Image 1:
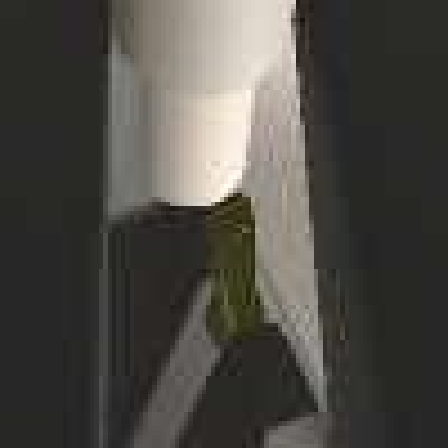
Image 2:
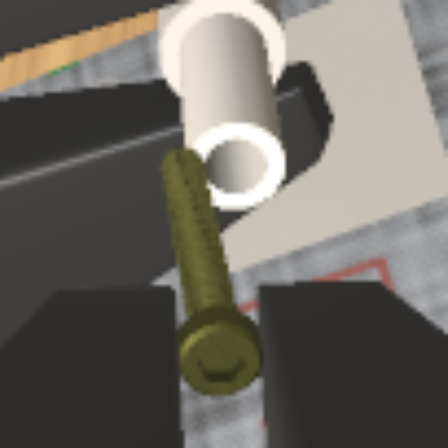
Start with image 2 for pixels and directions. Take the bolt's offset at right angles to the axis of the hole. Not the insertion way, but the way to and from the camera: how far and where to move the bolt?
1 mm farther from the camera
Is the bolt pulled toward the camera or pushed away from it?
pulled
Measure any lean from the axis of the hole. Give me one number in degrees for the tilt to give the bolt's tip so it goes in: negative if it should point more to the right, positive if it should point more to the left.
-3.4°
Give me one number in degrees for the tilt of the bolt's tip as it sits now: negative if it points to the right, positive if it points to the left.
+3.4°
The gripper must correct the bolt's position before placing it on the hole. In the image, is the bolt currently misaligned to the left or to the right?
To the left
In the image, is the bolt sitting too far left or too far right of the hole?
Left
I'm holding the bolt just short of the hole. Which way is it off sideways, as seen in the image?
Left.
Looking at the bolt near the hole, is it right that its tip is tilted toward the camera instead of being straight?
No
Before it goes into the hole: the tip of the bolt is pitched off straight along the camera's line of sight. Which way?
Away from the lens
